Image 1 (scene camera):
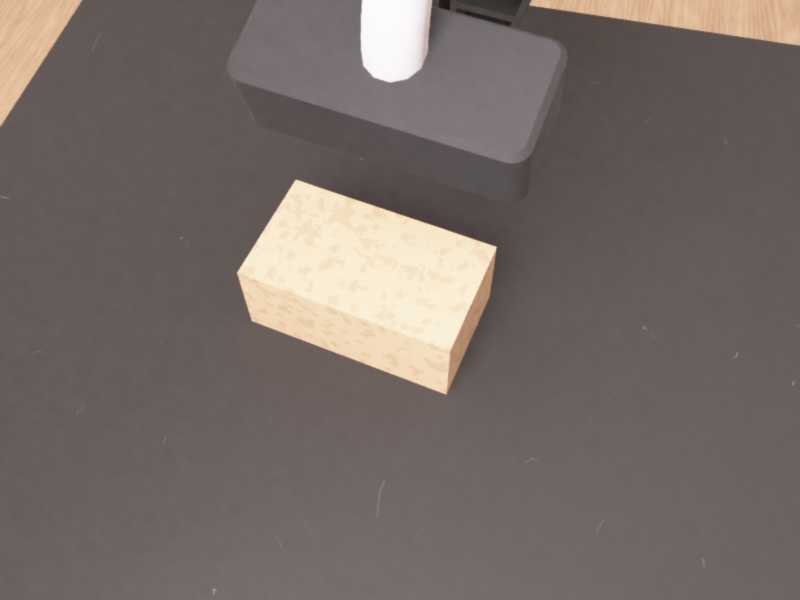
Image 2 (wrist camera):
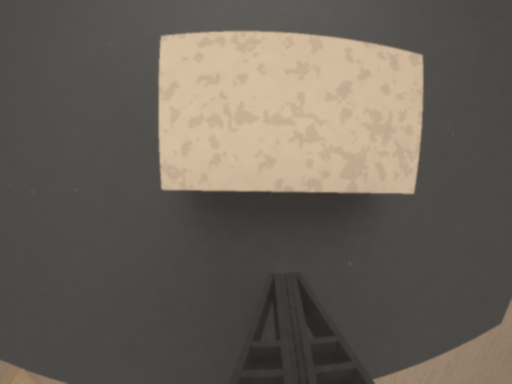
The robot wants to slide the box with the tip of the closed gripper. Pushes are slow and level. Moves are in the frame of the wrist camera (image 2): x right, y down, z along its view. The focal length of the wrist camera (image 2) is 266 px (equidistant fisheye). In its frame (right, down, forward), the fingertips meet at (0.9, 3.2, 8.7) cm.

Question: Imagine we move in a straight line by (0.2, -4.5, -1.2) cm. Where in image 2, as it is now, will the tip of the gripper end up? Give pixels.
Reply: (295, 146)

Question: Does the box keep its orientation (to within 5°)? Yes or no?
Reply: Yes

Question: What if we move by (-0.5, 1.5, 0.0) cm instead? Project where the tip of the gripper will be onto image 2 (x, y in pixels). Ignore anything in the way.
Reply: (267, 323)

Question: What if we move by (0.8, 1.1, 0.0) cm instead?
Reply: (305, 312)

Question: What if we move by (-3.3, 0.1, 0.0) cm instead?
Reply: (188, 285)
